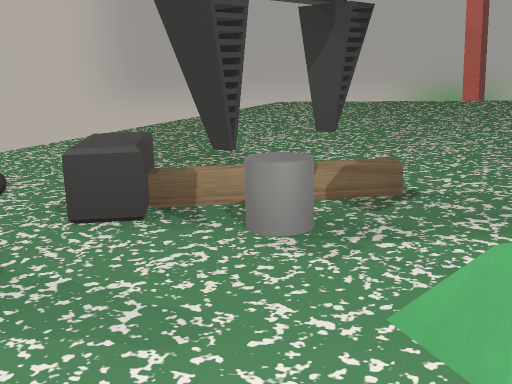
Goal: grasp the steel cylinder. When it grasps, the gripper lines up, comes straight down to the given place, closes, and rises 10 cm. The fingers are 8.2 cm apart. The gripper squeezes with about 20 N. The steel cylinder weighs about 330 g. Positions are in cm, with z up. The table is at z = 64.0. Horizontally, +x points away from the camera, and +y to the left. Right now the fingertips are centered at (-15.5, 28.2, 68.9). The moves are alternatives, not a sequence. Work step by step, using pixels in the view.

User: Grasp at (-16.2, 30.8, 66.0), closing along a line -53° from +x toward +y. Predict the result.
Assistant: Open fingertips: (162, 209) and (292, 185)
Their height above the table: 2.0 cm
Way in: a finger hits the steel cylinder at (285, 152).
Answer: A finger hits the steel cylinder on the way in.

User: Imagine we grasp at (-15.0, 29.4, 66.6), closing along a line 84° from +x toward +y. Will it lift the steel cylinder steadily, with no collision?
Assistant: Open fingertips: (186, 180) and (336, 179)
Their height above the table: 2.6 cm
Way in: clear.
The fingers overlap it by 1.3 cm from their tips.
Width at the pads: 3.6 cm
Once gripped, the pads press on it head-on.
Weight: about 330 g
Center of mass: (279, 192), 0.1 cm horizontally from the middle of where it's gripped
The pads can hold that.
Answer: Yes

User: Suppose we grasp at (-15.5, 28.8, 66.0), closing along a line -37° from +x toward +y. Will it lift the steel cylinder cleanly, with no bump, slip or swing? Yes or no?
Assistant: Open fingertips: (220, 209) and (310, 180)
Their height above the table: 2.0 cm
Way in: clear.
The fingers overlap it by 1.9 cm from their tips.
Width at the pads: 3.6 cm
Once gripped, the pads press on it head-on.
Weight: about 330 g
Center of mass: (279, 192), 0.1 cm horizontally from the middle of where it's gripped
The pads can hold that.
Answer: Yes
